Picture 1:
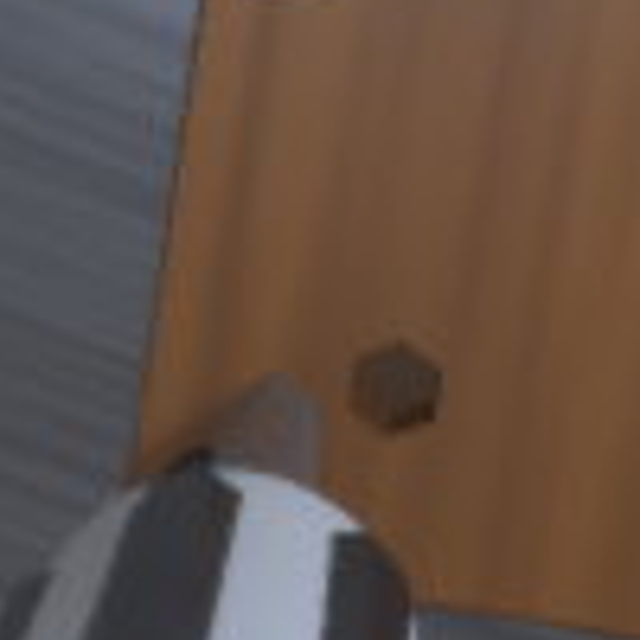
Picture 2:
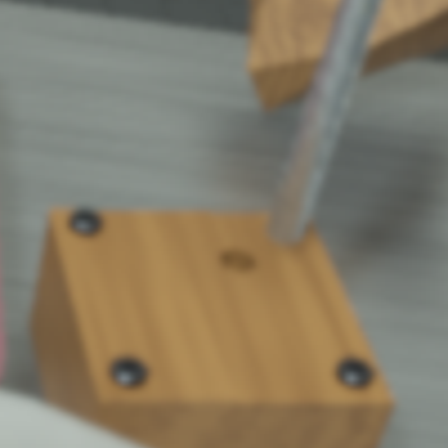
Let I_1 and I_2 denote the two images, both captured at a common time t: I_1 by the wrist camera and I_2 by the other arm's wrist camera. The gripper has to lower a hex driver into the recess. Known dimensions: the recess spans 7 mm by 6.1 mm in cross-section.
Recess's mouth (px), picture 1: (394,389)
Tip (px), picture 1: (273,417)
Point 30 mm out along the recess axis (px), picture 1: (388,482)
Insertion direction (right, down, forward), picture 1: [0.00, -0.29, 0.96]
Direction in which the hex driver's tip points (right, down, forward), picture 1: [-0.01, -0.24, 0.97]
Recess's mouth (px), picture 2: (237,260)
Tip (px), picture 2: (282,235)
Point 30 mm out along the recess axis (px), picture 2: (278,115)
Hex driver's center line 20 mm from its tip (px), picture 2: (313,144)
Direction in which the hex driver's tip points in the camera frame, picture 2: [-0.09, 0.72, 0.69]
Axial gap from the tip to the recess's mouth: 3.7 mm
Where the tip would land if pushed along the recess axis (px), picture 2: (277,252)
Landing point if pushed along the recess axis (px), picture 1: (275,406)
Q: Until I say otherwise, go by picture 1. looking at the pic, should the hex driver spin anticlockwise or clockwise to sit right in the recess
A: clockwise
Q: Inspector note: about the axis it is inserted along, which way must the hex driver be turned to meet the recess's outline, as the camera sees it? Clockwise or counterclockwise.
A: clockwise
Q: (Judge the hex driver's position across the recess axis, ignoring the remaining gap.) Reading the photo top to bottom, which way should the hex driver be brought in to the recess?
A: Toward the top
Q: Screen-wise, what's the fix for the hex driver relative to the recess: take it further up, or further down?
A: Take it further up on the screen.
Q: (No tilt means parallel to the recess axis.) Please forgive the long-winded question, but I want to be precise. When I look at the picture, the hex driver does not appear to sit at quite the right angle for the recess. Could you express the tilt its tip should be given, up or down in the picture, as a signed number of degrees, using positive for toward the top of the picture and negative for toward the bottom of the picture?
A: +4°
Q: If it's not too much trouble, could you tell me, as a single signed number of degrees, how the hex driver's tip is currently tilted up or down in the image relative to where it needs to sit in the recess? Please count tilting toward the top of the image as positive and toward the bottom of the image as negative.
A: -4°
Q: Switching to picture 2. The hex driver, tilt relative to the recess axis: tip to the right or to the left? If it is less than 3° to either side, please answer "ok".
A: ok
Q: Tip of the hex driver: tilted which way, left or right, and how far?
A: 2° to the left
